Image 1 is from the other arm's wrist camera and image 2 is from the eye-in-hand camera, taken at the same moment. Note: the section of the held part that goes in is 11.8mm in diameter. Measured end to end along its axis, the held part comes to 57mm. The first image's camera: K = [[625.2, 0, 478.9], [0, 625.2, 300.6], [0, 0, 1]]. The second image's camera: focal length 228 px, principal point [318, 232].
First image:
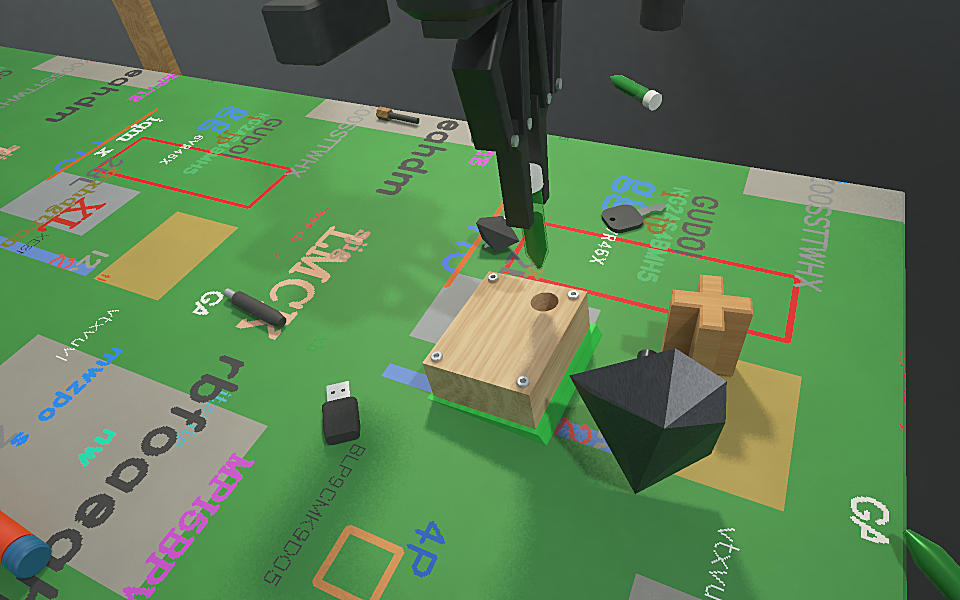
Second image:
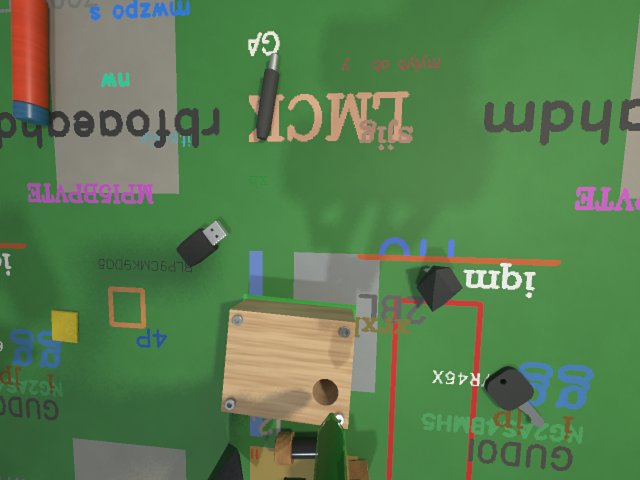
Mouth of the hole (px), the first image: [544, 301]
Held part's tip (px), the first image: [539, 268]
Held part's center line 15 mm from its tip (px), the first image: [536, 244]
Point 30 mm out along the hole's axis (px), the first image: [538, 257]
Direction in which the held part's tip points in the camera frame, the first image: [0.17, 0.73, 0.66]
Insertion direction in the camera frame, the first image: [0.17, 0.73, 0.66]
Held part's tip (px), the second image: [331, 415]
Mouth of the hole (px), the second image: [325, 392]
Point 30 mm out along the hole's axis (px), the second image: [322, 438]
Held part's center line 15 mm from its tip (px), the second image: [331, 443]
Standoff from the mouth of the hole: 19.5 mm
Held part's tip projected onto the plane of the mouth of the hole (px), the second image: [332, 388]
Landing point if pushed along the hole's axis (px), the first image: [543, 296]
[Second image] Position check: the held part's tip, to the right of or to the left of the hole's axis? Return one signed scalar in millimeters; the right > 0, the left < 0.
3.8
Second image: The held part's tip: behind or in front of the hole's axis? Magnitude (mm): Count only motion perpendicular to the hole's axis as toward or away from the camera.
2.2 mm in front
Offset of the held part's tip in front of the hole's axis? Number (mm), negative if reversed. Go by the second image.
2.2
